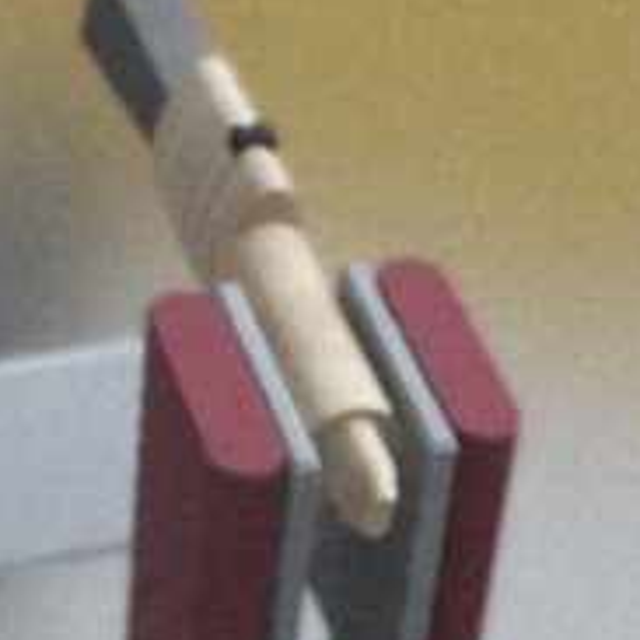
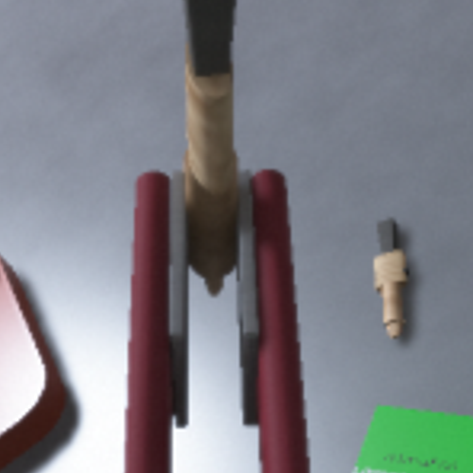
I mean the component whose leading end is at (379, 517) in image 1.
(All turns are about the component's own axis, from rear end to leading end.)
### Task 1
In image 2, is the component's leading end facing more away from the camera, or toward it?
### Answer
away
